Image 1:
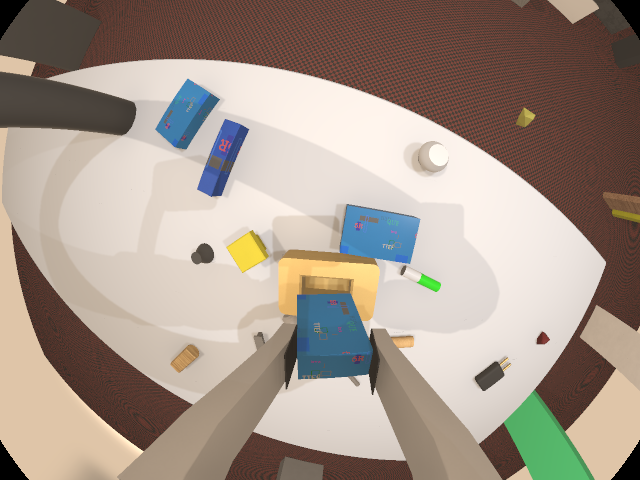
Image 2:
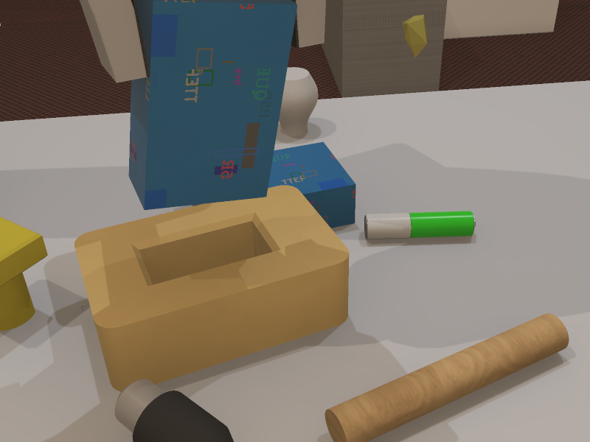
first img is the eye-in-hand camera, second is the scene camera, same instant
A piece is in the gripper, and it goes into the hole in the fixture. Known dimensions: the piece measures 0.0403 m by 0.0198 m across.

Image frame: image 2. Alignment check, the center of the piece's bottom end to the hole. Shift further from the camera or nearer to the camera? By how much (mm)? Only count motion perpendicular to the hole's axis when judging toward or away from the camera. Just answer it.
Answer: Further, 0.7 mm

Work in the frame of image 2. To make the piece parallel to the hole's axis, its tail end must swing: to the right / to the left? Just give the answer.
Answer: Left

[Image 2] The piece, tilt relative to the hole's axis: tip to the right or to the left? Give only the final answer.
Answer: Left
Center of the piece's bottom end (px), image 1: [323, 305]
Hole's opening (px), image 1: [325, 290]
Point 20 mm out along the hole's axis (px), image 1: [324, 301]
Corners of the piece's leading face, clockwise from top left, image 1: [296, 294], [350, 293], [348, 314], [297, 315]
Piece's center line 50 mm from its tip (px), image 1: [332, 350]
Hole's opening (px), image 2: [205, 246]
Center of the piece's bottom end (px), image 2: [198, 187]
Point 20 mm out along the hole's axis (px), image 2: [198, 197]
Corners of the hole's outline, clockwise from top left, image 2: [138, 245], [251, 216], [273, 248], [152, 281]
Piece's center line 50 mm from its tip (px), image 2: [212, 38]
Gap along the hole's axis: 24.6 mm
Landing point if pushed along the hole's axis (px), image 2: [205, 247]
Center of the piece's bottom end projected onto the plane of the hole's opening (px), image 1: [325, 291]
